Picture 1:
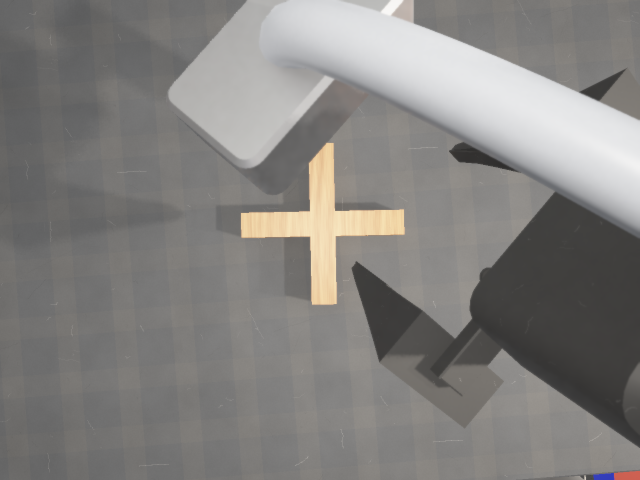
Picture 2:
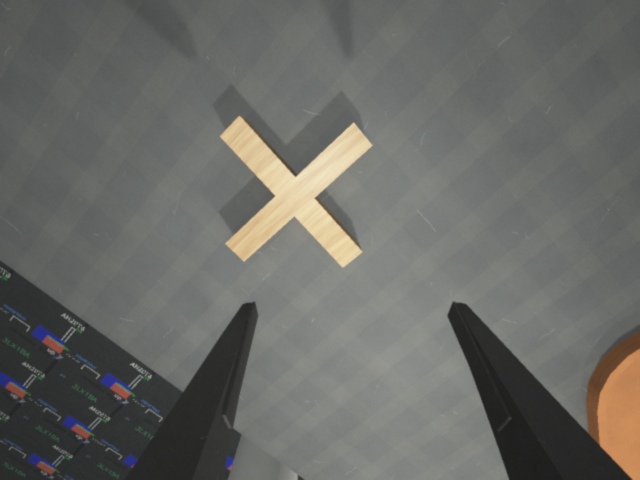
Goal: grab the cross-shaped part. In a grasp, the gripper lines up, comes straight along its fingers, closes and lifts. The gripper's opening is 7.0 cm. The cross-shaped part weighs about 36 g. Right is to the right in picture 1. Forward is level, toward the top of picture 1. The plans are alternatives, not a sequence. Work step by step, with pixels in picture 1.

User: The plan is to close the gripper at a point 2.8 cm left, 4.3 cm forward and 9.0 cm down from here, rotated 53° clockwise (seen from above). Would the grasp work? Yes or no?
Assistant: Open fingertips: [291, 156] and [392, 161]
Their height above the table: 0.8 cm
Way in: clear.
The fingers overlap it by 1.2 cm from their tips.
Width at the pads: 1.6 cm
Once gripped, the pads press on it head-on.
Weight: about 36 g
Center of mass: [322, 224]
The pads can hold that.
Answer: Yes

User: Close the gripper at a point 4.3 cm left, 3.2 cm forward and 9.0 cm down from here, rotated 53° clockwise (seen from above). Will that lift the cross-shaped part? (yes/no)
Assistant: Open fingertips: [269, 172] and [370, 177]
Their height above the table: 0.7 cm
Way in: clear.
The fingers overlap it by 1.3 cm from their tips.
Width at the pads: 1.6 cm
Once gripped, the pads press on it head-on.
Weight: about 36 g
Center of mass: [322, 224]
The pads can hold that.
Answer: yes

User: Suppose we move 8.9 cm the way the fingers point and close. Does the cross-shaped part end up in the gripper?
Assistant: Open fingertips: [315, 231] and [382, 152]
Their height above the table: 1.4 cm
Way in: a finger hits the cross-shaped part at [321, 236].
Answer: No

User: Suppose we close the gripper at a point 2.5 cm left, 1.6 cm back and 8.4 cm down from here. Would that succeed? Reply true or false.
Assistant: Open fingertips: [312, 284] and [379, 204]
Their height above the table: 1.4 cm
Way in: a finger hits the cross-shaped part at [319, 290].
Answer: false

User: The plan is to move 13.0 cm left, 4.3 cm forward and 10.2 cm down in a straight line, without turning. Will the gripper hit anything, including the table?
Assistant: Path of the gripper's tip: [407, 211] to [199, 162]
Height above the table: 9.8 cm to -0.4 cm
After 16.3 cm, a finger hits the table at [177, 205].
Answer: Yes.
